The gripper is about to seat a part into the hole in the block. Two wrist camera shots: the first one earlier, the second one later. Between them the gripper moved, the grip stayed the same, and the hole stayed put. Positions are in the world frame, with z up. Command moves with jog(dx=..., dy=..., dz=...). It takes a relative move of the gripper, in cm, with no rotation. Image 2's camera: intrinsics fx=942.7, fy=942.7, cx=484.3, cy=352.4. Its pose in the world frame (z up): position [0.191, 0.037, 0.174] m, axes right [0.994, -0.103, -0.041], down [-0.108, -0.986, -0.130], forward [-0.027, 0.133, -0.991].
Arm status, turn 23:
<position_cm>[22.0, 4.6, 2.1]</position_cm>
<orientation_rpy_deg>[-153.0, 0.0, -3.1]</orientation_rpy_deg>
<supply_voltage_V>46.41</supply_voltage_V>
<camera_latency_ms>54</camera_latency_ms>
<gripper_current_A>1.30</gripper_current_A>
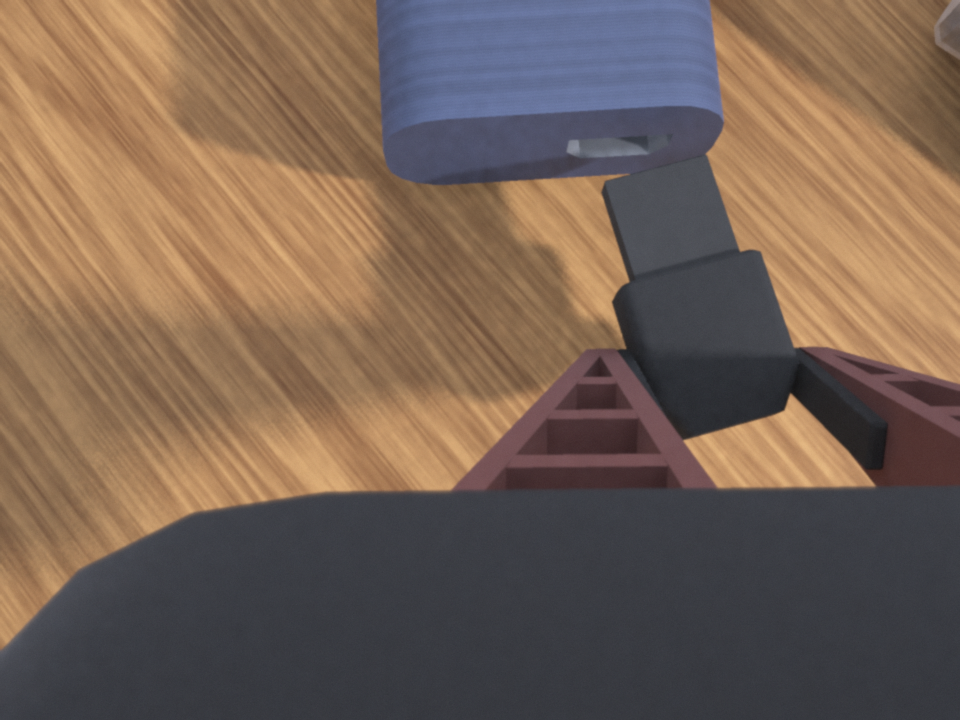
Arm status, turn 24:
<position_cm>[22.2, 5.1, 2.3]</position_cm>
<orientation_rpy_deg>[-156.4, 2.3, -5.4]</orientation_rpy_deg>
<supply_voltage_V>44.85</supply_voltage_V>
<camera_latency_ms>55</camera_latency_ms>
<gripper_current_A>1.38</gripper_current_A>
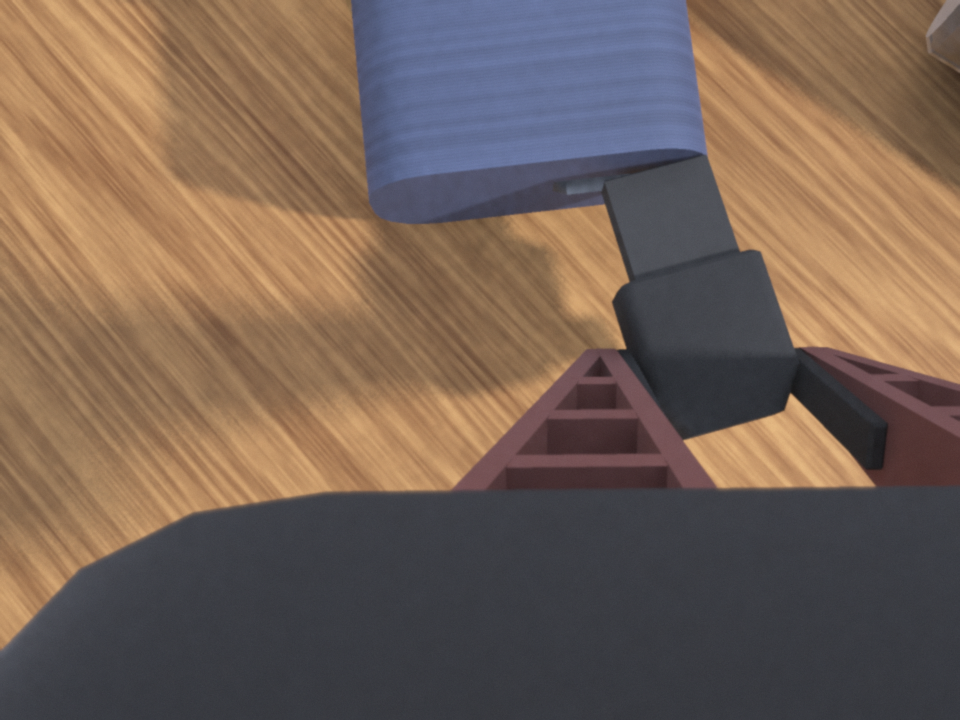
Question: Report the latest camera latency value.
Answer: 55 ms
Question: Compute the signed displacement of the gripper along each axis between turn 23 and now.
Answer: [0.2, 0.5, 0.2]
